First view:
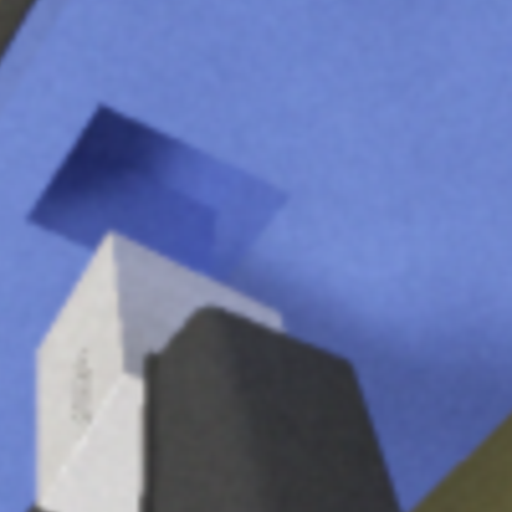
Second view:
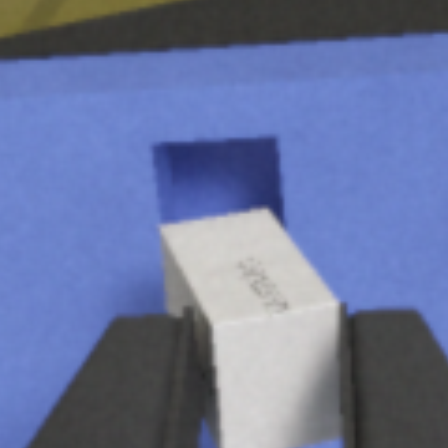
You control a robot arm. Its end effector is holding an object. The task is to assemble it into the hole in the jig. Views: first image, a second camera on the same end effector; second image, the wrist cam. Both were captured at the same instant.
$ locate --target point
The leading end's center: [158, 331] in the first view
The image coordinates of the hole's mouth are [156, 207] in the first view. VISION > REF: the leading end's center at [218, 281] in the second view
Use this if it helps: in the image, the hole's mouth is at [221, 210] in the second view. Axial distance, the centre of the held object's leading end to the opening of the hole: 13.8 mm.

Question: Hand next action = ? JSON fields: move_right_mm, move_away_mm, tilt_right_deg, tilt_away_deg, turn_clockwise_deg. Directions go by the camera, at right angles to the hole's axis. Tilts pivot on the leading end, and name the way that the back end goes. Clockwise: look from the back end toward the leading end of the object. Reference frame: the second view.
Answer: {"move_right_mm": -0.7, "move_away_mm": -1.2, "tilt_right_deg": -18, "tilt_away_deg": 4, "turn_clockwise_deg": -2}

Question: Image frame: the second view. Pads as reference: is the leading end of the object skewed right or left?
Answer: Left
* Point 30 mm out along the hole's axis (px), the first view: [117, 495]
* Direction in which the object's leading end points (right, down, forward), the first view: [-0.08, -0.54, 0.84]
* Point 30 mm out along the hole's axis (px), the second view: [200, 354]
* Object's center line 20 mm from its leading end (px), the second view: [276, 379]
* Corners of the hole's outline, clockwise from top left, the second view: [151, 143], [277, 135], [289, 275], [168, 281]
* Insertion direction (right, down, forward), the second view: [-0.02, -0.28, 0.96]
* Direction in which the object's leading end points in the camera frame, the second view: [-0.33, -0.24, 0.91]
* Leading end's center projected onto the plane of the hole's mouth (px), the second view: [226, 221]
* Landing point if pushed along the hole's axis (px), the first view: [173, 210]
